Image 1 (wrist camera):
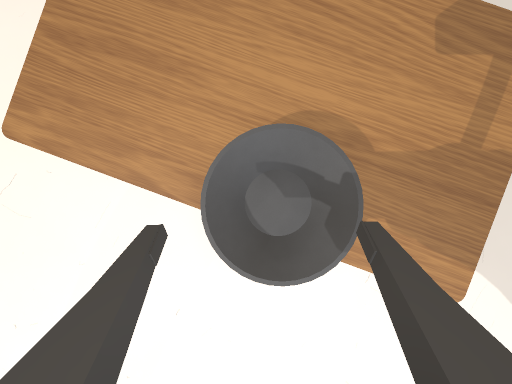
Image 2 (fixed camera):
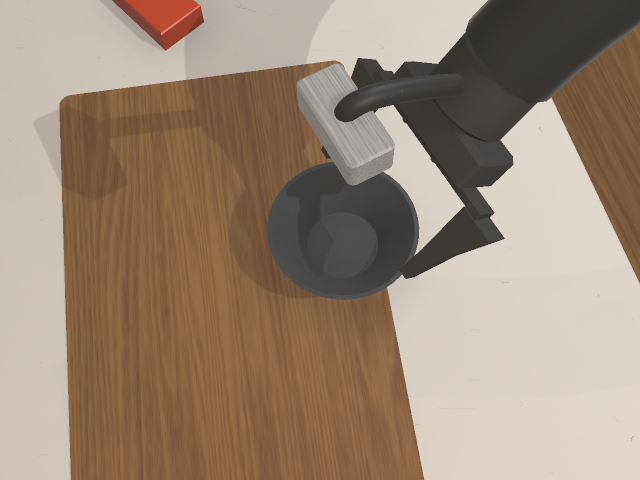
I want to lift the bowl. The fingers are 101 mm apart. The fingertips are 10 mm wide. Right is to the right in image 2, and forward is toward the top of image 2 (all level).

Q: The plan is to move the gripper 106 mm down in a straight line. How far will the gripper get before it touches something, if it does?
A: About 54 mm
